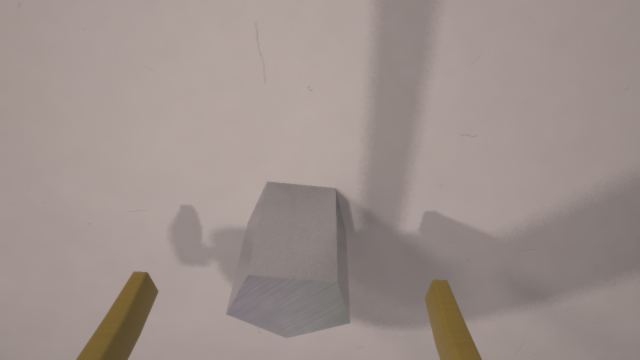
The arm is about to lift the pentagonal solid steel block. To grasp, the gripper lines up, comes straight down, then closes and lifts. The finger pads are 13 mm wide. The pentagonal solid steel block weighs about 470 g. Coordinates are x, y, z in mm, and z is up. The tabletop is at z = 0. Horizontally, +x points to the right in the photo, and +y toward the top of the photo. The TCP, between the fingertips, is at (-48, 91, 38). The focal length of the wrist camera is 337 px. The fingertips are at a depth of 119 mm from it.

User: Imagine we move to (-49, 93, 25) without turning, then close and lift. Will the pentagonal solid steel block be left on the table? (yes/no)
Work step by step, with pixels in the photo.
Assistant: Open fingertips: (162, 249) and (418, 256)
Their height above the table: 25 mm
Way in: clear.
The fingers overlap it by 19 mm from their tips.
Width at the pads: 39 mm
Once gripped, the pads press on it about 20° from head-on.
Weight: about 470 g
Center of mass: (294, 257), 7 mm horizontally from the middle of where it's gripped
The pads can hold that.
Answer: no
